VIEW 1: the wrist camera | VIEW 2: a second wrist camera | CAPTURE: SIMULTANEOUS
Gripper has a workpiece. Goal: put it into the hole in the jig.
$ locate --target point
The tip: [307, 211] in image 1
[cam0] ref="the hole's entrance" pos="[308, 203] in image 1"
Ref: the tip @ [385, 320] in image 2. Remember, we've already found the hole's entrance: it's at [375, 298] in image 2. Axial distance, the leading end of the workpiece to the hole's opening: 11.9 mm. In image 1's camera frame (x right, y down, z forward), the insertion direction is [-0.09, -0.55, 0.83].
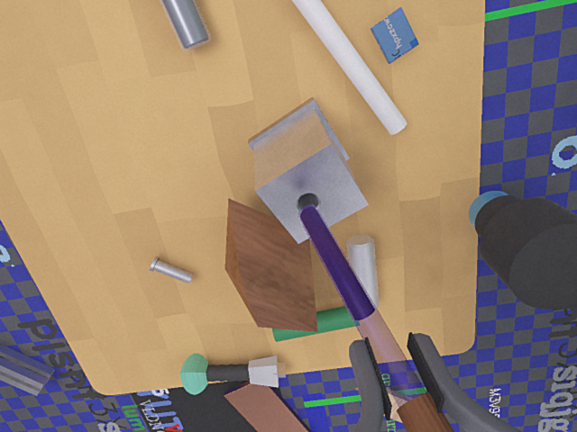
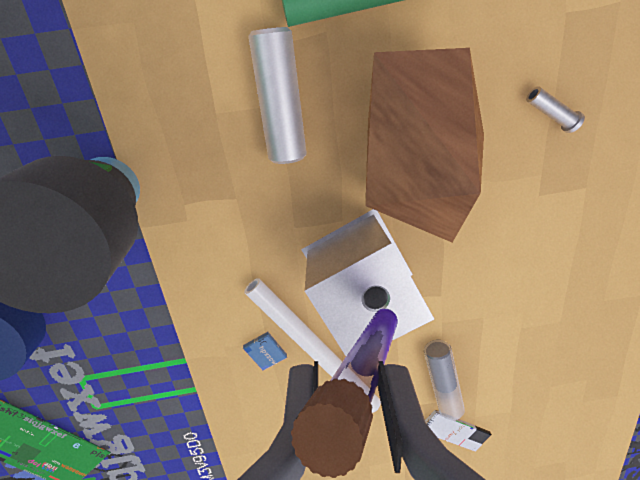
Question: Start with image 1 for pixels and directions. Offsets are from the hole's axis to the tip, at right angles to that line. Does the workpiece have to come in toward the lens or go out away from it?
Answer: out
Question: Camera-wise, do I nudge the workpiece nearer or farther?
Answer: farther
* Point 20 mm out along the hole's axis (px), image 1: [315, 228]
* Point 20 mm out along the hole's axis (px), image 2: [383, 322]
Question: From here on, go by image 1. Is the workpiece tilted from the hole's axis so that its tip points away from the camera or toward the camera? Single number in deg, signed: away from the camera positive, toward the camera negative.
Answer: -17.7
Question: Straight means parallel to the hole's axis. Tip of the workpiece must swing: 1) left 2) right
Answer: 2
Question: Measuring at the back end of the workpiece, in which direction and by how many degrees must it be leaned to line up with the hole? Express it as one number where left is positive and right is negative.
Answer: +12.1°
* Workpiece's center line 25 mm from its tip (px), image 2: [377, 336]
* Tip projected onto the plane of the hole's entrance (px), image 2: [380, 306]
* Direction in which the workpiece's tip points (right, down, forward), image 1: [-0.36, -0.70, 0.62]
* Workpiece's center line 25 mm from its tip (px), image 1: [332, 255]
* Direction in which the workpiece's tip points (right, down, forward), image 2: [0.26, -0.01, 0.97]
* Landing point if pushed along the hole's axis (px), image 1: [303, 197]
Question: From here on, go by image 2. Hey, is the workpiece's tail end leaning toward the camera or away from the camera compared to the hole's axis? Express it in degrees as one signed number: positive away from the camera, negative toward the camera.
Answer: -19.2
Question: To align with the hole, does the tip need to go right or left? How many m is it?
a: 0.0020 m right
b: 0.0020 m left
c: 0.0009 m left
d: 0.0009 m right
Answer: c
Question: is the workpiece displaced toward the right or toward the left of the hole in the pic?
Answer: toward the right
